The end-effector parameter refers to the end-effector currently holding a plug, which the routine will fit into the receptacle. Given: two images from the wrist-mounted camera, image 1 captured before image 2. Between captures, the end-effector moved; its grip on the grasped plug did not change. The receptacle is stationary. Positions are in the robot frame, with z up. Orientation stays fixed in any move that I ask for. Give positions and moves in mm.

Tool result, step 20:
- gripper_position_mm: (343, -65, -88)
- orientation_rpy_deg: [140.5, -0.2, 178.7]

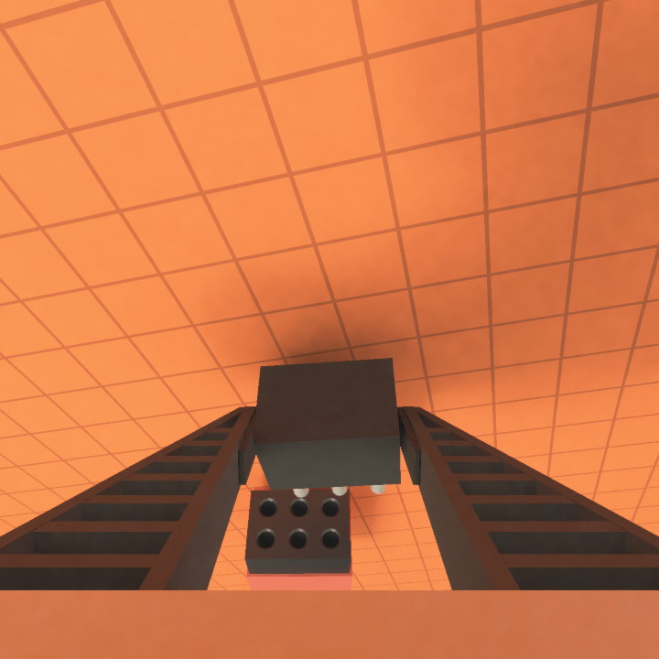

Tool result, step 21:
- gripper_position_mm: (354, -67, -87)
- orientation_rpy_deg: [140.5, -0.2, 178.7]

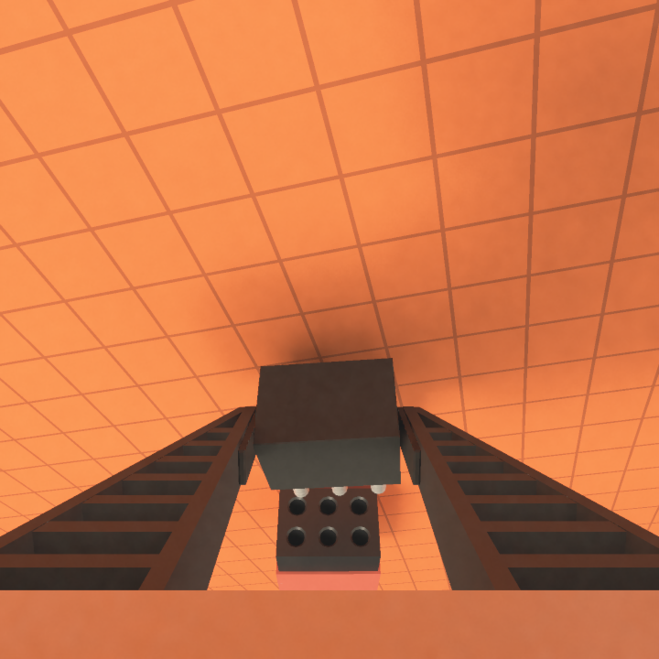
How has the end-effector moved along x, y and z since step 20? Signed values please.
(11, -2, 1)
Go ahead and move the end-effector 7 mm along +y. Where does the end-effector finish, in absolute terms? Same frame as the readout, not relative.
(354, -60, -87)
